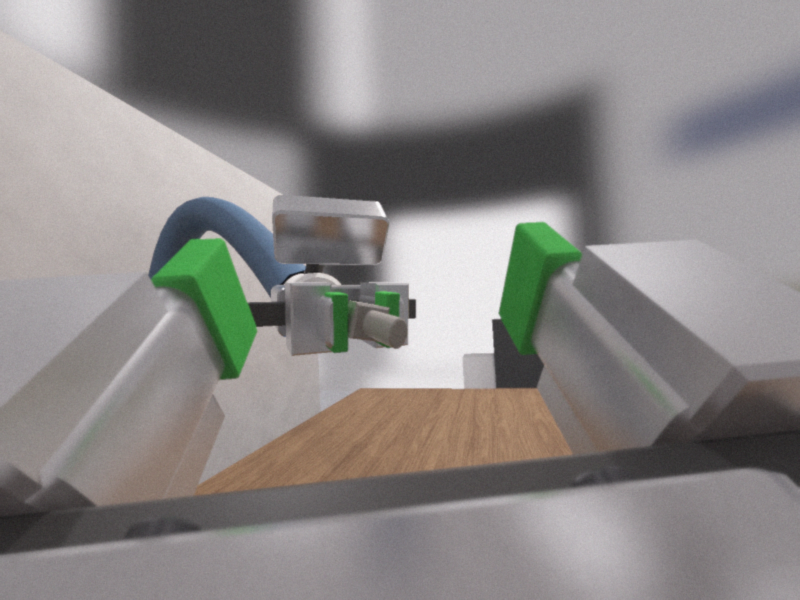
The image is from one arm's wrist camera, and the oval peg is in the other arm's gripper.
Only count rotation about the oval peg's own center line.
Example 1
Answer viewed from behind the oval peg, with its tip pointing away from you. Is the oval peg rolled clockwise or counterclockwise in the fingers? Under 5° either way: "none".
counterclockwise
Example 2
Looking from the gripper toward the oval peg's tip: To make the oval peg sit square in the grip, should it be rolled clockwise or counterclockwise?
clockwise
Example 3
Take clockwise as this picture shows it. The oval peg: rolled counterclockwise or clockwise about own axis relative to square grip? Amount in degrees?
clockwise, 11°
